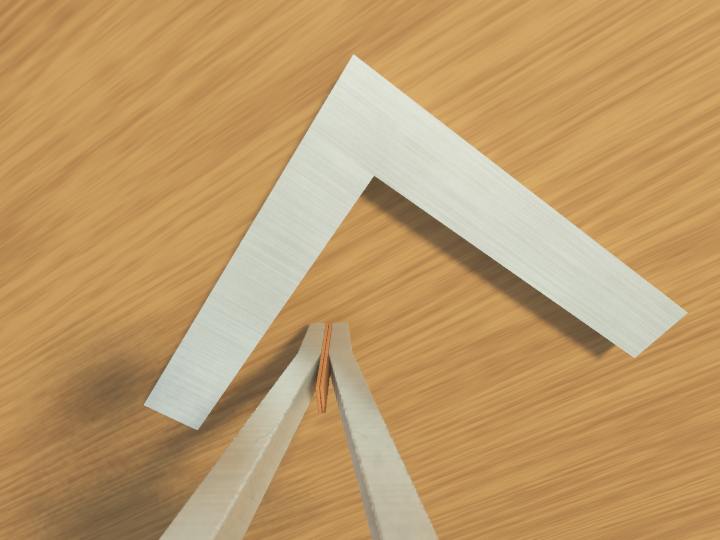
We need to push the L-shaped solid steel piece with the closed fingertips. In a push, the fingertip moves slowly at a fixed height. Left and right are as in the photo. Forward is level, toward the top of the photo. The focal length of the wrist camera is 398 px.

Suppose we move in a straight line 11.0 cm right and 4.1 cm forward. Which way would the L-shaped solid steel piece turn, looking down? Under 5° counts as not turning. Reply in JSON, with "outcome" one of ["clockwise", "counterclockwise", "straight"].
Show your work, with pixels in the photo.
The push goes from [329, 334] to [651, 231].
In the photo, it goes mostly right.
The center of mass is at [381, 261].
The push's line passes below the center of mass.
Pushing right, below the center of mass, turns it counterclockwise.
Answer: {"outcome": "counterclockwise"}

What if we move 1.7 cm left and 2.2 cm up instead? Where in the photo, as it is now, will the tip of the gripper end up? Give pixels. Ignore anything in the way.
[272, 371]

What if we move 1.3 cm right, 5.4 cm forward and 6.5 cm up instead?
[367, 275]

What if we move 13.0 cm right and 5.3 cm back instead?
[634, 439]

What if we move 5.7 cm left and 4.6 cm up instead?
[111, 424]

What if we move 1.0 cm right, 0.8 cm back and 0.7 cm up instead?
[357, 361]

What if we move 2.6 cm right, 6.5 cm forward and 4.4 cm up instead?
[428, 187]
